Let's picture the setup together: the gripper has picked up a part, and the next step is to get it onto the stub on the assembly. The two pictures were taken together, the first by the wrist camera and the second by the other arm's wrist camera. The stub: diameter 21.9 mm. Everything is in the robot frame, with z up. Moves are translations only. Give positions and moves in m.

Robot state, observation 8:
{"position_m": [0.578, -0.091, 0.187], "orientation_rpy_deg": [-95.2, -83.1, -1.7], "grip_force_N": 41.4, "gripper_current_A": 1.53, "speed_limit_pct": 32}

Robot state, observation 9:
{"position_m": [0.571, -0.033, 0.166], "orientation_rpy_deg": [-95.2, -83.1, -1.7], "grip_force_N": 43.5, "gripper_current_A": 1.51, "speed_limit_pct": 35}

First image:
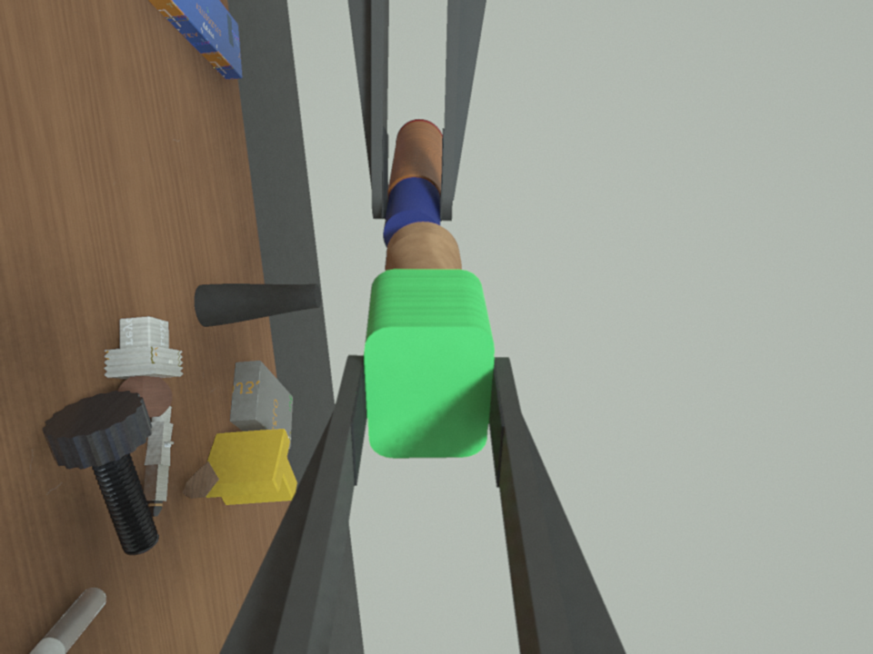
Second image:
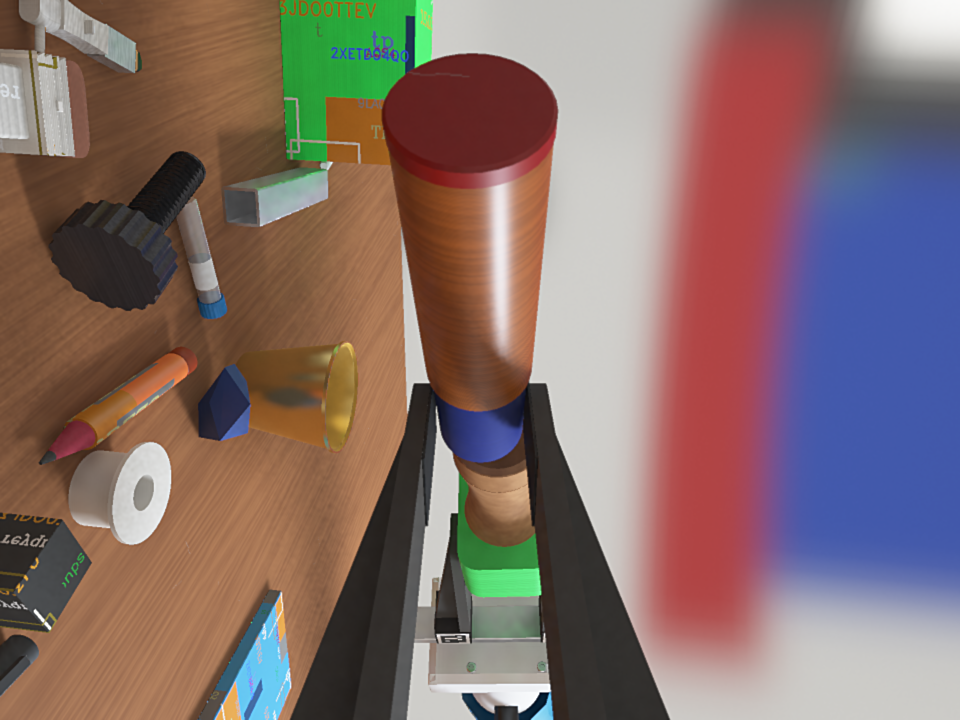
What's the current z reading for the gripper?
0.166 m
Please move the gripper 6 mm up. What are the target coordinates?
[0.571, -0.033, 0.172]
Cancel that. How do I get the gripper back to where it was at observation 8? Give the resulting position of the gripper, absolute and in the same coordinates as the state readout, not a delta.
[0.578, -0.091, 0.187]
